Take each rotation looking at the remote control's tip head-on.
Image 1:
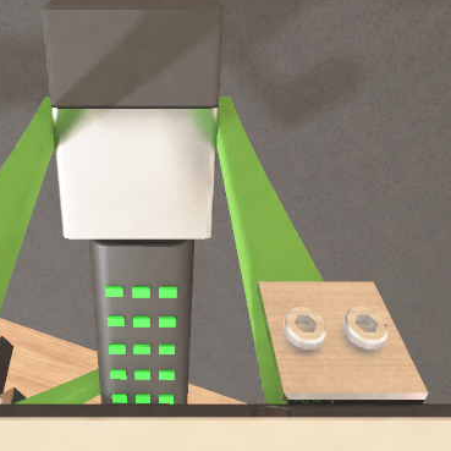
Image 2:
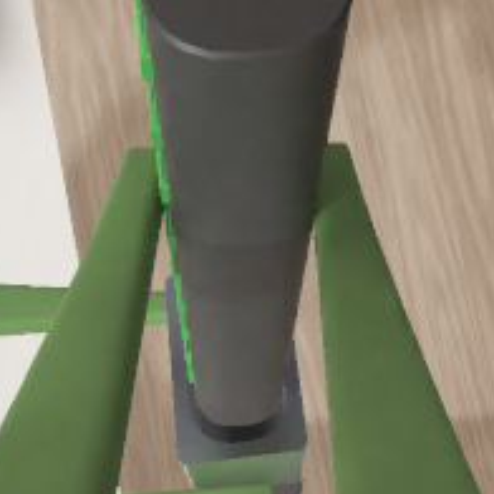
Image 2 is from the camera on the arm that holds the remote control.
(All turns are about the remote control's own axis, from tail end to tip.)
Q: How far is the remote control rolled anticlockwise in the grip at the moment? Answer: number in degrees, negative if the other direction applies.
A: -6.4
